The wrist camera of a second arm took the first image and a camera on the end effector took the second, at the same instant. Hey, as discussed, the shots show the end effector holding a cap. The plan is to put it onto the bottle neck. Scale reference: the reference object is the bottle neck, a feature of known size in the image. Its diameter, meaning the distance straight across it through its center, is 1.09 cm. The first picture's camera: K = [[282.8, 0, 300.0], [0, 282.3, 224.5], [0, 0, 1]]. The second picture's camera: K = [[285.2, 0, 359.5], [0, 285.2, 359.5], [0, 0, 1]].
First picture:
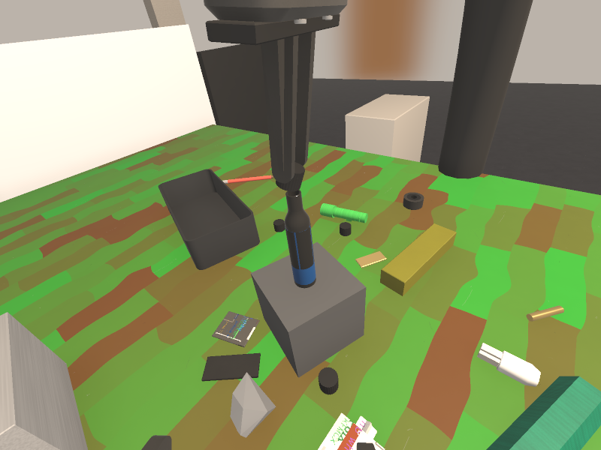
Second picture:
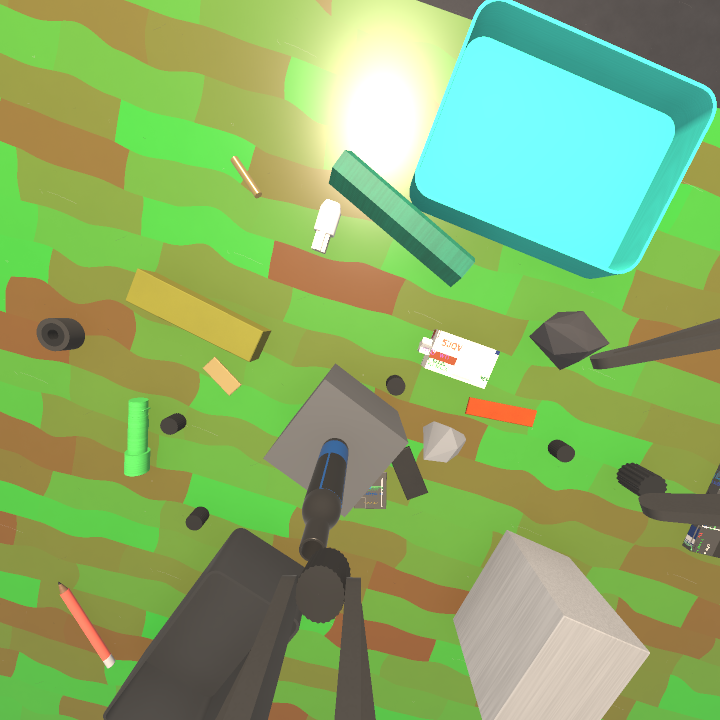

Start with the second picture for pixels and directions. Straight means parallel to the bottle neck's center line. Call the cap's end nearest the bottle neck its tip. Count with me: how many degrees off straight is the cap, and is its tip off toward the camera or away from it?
17.7 degrees, away from the camera.
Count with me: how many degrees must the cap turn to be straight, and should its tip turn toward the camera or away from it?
17.7 degrees, toward the camera.
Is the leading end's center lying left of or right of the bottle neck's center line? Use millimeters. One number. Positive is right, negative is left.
+8
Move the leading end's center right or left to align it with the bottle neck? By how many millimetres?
left, 8 mm
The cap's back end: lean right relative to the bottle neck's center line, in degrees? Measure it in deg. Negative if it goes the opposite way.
-8.9
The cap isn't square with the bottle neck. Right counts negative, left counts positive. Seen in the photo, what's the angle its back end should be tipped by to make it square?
-8.9°
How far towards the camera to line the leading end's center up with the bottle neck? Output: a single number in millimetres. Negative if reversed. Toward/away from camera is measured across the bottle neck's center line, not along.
-2
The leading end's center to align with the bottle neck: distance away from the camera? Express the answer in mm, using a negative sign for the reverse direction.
+2
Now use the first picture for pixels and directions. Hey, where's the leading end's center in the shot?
(288, 184)
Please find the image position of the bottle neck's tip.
(293, 192)
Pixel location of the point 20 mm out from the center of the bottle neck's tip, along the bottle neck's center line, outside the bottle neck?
(289, 165)
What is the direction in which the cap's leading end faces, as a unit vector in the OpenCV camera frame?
[-0.24, 0.77, 0.60]
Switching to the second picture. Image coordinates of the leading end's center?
(328, 572)
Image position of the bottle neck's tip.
(312, 550)
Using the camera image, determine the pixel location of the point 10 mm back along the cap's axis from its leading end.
(321, 588)
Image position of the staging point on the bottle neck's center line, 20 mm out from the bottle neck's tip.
(301, 599)
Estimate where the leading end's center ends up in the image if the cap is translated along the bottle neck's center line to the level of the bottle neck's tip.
(331, 548)
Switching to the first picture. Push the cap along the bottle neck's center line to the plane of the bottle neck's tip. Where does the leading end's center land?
(290, 198)
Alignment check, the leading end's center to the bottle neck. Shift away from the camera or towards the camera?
away
